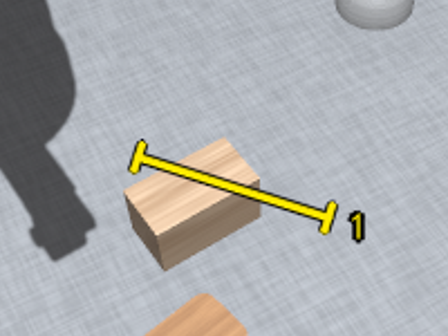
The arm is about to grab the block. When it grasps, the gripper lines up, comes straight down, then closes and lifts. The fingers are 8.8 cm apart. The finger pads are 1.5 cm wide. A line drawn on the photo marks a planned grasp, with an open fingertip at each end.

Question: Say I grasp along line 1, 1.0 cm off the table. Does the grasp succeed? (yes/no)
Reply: yes
